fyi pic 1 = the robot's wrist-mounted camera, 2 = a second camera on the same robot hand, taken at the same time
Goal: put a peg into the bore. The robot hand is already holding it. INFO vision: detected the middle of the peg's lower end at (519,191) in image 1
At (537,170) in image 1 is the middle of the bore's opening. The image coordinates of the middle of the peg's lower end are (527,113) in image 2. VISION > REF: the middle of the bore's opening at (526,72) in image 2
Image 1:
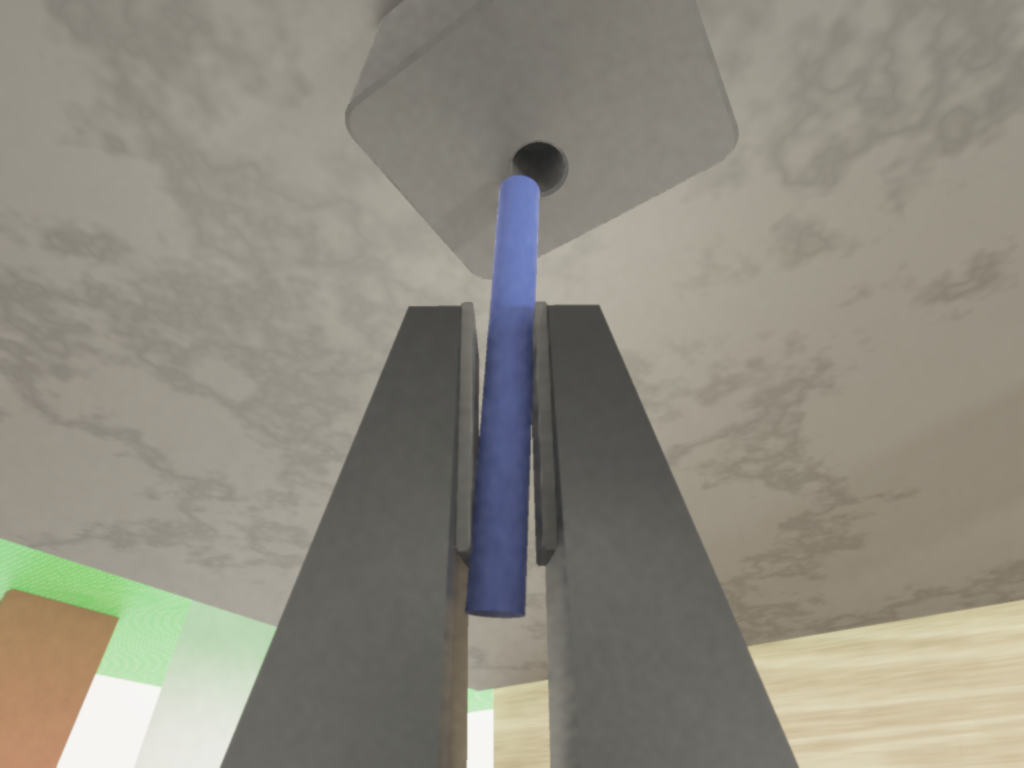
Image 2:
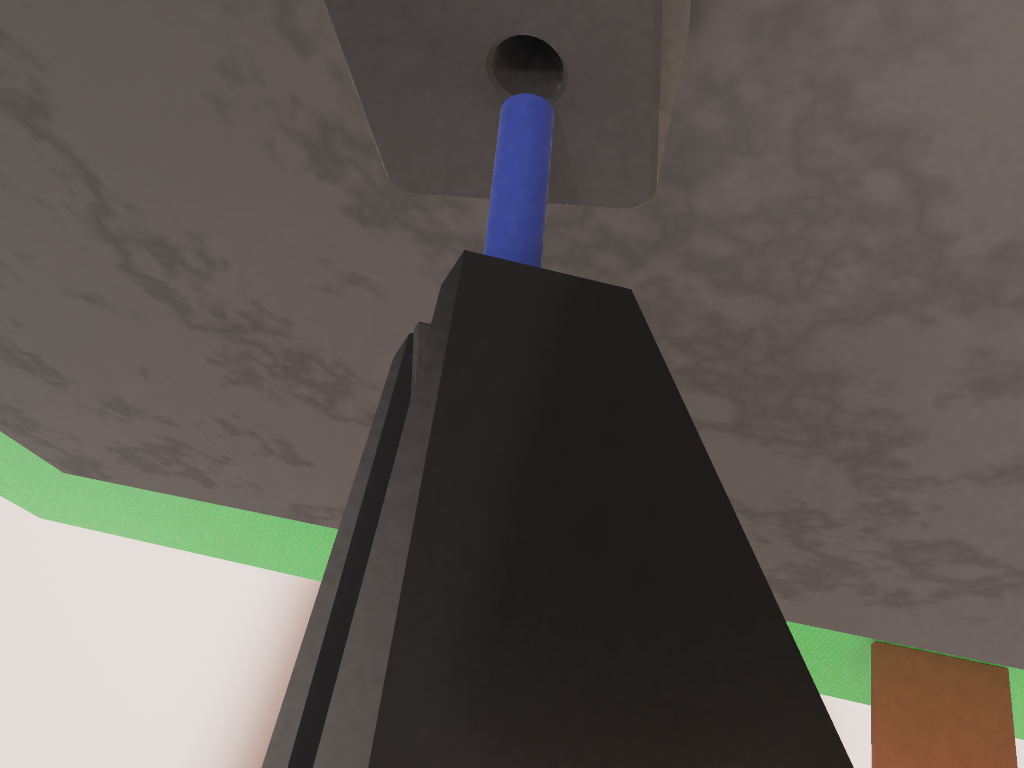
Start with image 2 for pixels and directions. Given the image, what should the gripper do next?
Swing the peg's rear end 11° left and 5° to the near side, pivoting on its tip. Move the peg 1.9 mm left and 3.5 mm to the near side. Then slide it straight in.
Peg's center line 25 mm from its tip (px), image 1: (512,310)
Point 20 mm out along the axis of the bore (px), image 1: (544,240)
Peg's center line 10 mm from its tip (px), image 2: (520,177)
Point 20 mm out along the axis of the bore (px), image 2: (485,183)
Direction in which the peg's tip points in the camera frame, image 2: [0.09, -0.92, 0.38]
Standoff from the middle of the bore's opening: 2.7 mm
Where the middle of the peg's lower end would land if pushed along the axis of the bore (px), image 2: (532,100)
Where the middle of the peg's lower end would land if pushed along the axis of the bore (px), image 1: (518,183)
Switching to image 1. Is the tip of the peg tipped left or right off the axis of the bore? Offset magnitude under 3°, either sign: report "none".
Right
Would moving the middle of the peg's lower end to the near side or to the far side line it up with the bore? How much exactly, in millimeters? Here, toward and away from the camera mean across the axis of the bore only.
2.1 mm to the near side
